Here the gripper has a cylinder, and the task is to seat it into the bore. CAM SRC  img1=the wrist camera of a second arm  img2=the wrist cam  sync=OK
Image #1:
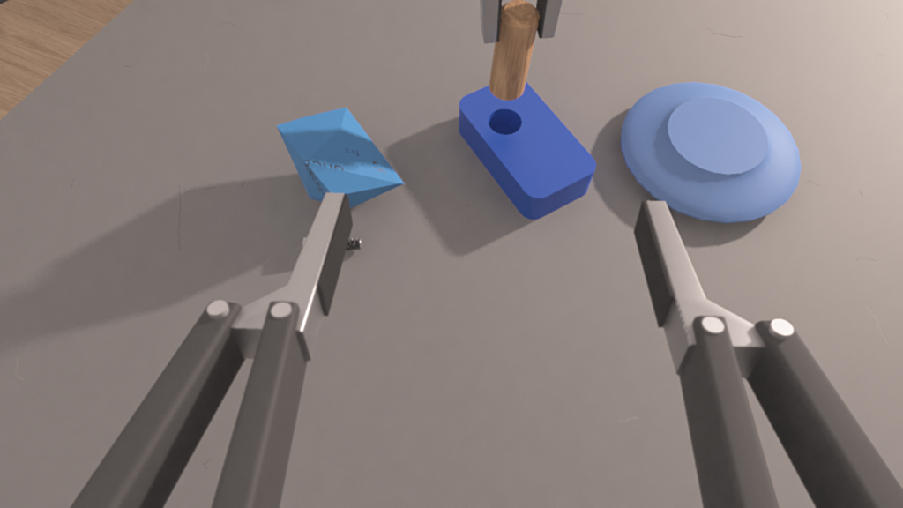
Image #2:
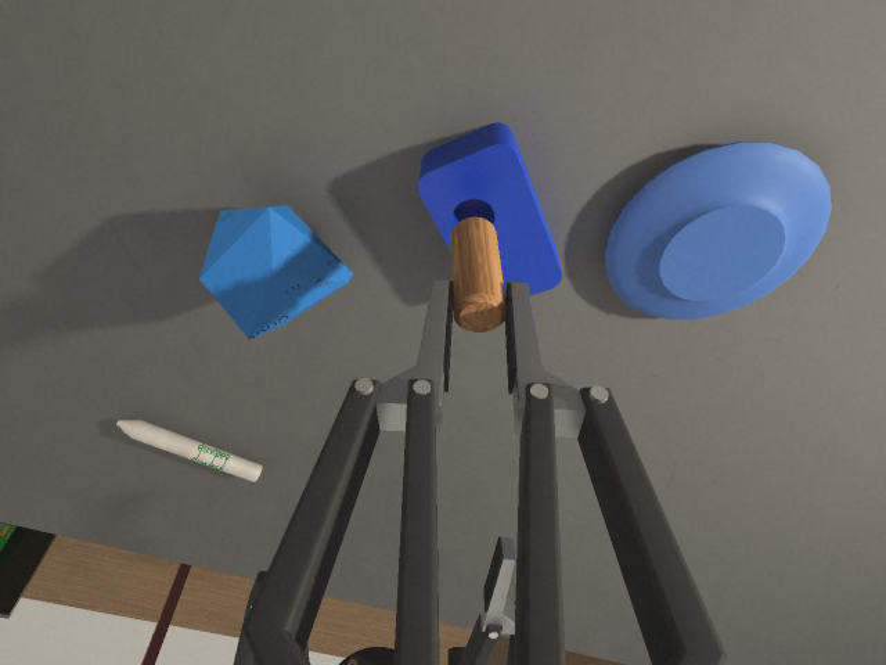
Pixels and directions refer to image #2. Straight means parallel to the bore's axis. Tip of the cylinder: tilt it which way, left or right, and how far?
2° to the right

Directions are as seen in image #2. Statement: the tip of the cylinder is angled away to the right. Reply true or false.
false

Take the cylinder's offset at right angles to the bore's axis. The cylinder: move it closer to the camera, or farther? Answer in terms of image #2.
Farther

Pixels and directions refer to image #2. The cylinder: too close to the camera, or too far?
Too close

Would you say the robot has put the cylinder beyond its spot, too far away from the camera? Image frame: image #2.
No
